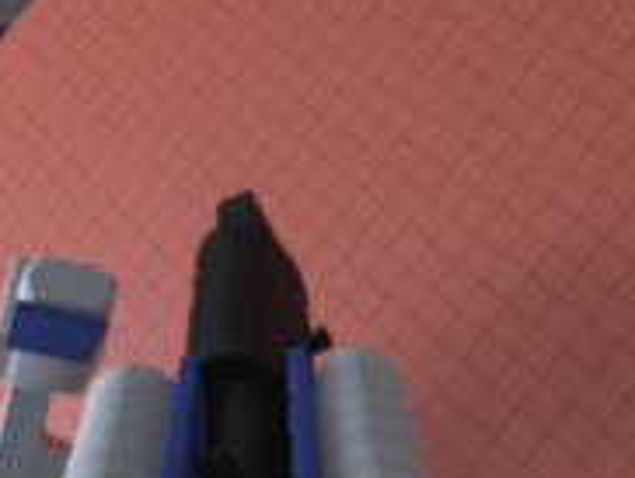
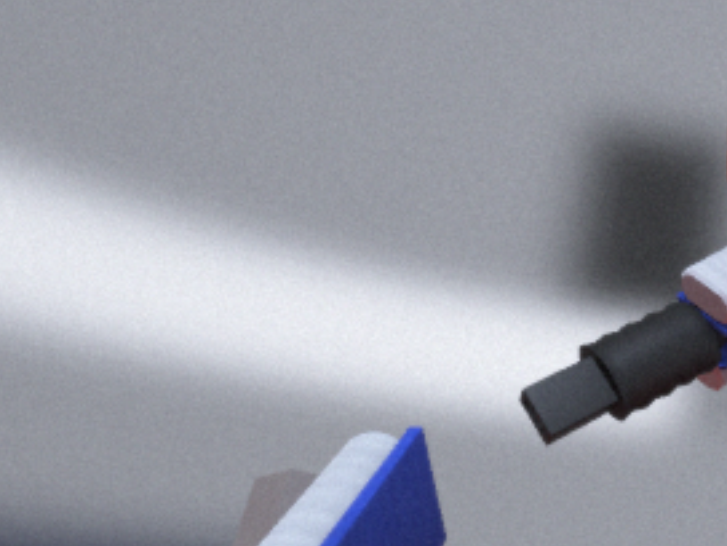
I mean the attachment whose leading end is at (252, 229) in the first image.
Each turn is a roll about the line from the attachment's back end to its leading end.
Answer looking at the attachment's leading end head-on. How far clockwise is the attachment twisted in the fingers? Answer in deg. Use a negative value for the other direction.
21

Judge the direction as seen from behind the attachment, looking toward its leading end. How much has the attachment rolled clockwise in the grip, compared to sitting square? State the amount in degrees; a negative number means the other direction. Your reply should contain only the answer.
-21

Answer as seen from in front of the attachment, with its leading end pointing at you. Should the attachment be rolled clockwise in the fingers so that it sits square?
No

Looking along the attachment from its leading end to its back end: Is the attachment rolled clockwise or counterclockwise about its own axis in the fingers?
Clockwise
